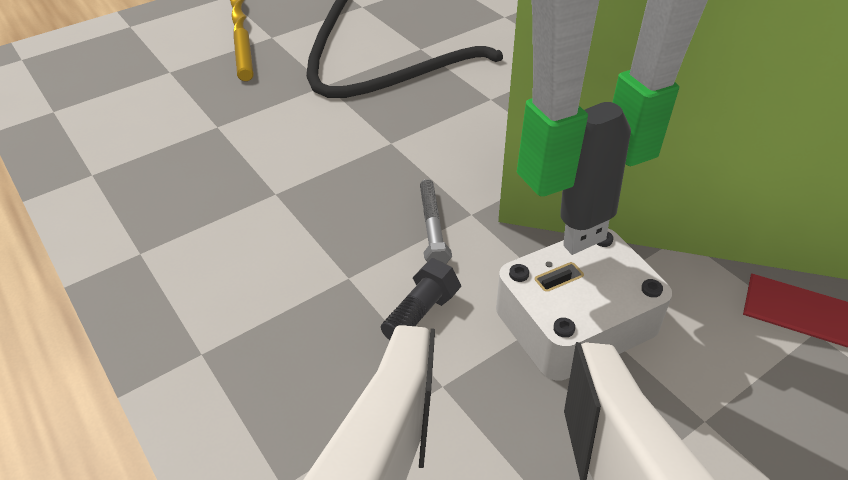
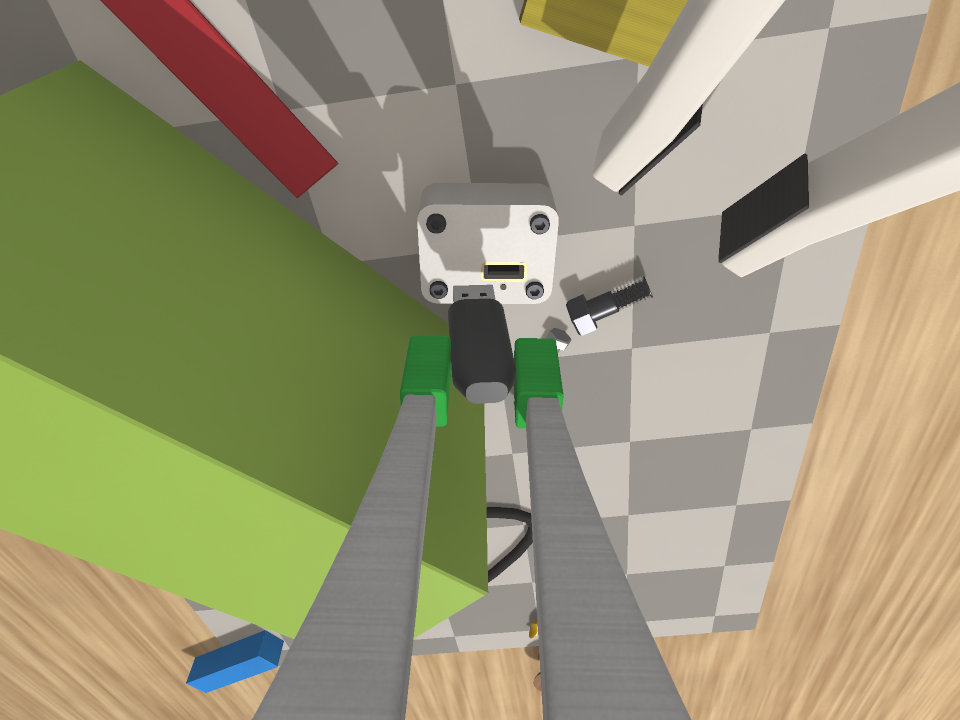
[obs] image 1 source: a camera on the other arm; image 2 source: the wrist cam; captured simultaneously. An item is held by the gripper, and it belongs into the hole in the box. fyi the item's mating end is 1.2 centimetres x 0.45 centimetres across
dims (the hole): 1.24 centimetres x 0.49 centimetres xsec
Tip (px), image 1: [584, 242]
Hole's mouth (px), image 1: [559, 276]
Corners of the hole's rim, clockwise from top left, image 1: [536, 278], [572, 263], [582, 274], [546, 290]
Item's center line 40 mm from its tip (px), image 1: [599, 133]
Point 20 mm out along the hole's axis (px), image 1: [568, 226]
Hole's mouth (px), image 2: [504, 271]
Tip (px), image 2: [472, 291]
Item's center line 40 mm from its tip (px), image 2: [484, 375]
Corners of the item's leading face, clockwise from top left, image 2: [452, 285], [492, 284], [492, 296], [452, 298]
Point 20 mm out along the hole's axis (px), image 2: [506, 307]
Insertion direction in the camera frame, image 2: [-0.01, -0.62, 0.79]
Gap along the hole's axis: 7 mm
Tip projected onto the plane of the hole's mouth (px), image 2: [472, 279]
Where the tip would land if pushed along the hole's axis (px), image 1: [581, 259]
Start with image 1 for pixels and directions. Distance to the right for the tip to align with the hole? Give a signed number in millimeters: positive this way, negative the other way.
-5
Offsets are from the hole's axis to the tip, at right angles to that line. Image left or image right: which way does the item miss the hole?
Image right
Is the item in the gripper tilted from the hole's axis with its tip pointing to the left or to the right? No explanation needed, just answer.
Right
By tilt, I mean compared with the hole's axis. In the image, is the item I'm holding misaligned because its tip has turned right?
Yes
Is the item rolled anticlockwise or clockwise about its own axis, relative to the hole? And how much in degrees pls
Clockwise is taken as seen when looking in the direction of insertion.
0 deg
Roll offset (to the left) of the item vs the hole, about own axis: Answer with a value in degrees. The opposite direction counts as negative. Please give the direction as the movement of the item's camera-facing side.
0
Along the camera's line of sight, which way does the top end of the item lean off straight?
Toward the camera
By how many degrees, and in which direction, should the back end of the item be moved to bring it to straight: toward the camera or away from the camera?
3°, away from the camera
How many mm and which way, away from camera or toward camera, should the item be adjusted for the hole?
8 mm toward the camera.
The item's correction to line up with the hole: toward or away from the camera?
Toward
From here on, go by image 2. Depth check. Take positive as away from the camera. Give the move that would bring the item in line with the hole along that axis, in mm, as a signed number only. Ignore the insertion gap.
-2
